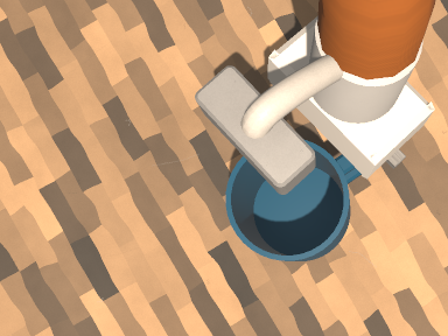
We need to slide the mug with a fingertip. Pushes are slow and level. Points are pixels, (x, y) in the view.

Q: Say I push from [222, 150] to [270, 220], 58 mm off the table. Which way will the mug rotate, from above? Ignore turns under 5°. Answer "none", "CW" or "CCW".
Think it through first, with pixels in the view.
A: In the view, it goes mostly down.
The center of mass is at [302, 201].
The push's line passes left of the center of mass.
Pushing down, left of the center of mass, turns it counterclockwise.
Answer: CCW
